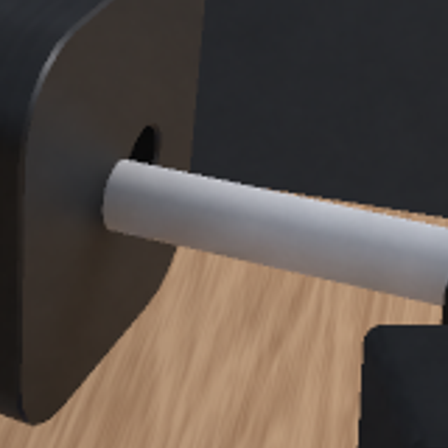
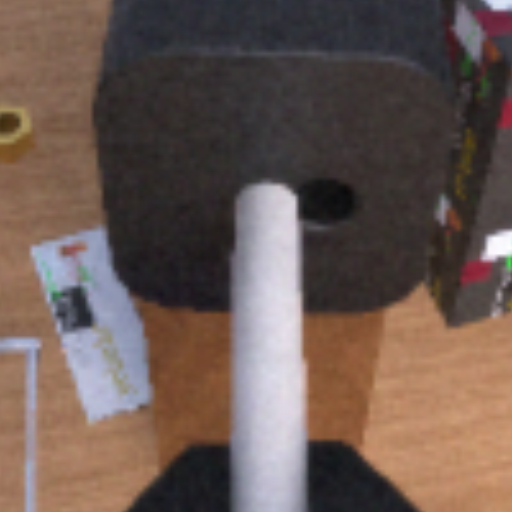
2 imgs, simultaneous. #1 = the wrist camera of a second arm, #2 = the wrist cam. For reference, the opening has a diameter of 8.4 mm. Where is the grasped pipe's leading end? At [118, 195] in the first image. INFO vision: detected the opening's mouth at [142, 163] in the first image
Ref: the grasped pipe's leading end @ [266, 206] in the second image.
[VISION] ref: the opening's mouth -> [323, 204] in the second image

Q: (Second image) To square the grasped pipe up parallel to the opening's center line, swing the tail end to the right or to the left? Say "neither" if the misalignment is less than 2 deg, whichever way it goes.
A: neither
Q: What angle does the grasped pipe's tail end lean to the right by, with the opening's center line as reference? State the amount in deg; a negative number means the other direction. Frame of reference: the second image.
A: 1
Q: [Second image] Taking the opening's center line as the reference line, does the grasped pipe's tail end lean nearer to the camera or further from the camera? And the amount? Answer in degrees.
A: Nearer, 5 deg
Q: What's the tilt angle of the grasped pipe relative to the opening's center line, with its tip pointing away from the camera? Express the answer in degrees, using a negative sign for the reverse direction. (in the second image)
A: 5
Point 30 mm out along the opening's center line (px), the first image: [400, 241]
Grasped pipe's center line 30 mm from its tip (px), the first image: [387, 254]
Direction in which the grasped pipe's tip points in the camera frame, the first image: [-0.91, -0.23, 0.35]
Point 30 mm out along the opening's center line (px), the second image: [327, 408]
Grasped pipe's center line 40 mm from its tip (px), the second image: [269, 475]
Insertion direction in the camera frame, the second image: [-0.01, -0.84, 0.54]
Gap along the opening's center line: 0.0005 m
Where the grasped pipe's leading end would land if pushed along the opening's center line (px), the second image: [266, 203]
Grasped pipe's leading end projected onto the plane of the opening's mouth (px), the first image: [114, 193]
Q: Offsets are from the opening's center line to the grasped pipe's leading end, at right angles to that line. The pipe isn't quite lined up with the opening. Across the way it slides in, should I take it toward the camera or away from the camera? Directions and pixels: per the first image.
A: away
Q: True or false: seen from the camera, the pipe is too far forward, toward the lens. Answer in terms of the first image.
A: True
